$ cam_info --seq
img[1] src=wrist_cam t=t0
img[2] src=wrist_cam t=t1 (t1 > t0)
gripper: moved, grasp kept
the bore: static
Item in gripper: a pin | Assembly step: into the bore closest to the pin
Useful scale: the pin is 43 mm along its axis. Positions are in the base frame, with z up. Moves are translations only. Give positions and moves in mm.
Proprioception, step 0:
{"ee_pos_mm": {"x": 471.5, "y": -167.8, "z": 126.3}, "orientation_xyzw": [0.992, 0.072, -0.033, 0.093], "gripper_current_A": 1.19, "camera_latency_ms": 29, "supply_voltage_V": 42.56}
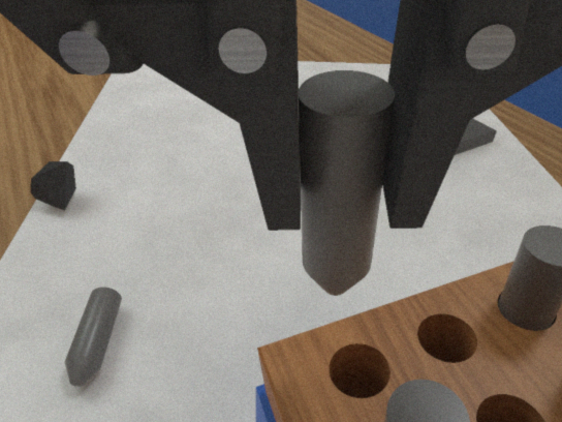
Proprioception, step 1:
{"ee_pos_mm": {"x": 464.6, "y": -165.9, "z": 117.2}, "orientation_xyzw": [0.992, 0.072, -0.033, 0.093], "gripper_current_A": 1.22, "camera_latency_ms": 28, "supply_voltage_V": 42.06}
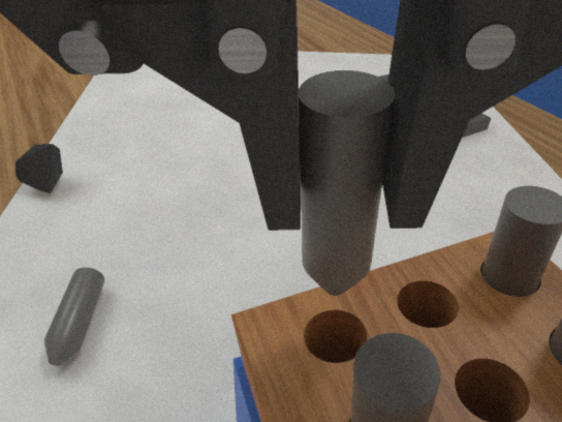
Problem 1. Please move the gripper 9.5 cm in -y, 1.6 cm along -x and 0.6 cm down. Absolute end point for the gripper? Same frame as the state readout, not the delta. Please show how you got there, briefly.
Now at {"x": 464.6, "y": -165.9, "z": 117.2}
Move by {"x": -16.0, "y": -95.0, "z": -6.0}
x: 464.6 - 16.0 = 448.6
y: -165.9 - 95.0 = -260.9
z: 117.2 - 6.0 = 111.2
Answer: {"x": 448.6, "y": -260.9, "z": 111.2}
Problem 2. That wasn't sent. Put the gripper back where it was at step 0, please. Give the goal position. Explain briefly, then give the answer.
Now at {"x": 464.6, "y": -165.9, "z": 117.2}
Move by {"x": 6.9, "y": -1.9, "z": 9.1}
x: 464.6 + 6.9 = 471.5
y: -165.9 - 1.9 = -167.8
z: 117.2 + 9.1 = 126.3
Answer: {"x": 471.5, "y": -167.8, "z": 126.3}
